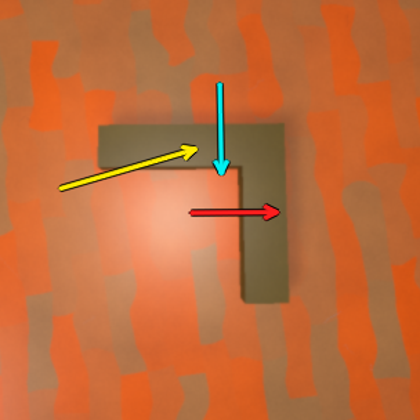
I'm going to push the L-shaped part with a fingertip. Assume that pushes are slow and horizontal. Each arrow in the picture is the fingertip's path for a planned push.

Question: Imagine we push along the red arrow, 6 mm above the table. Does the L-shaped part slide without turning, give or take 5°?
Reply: No
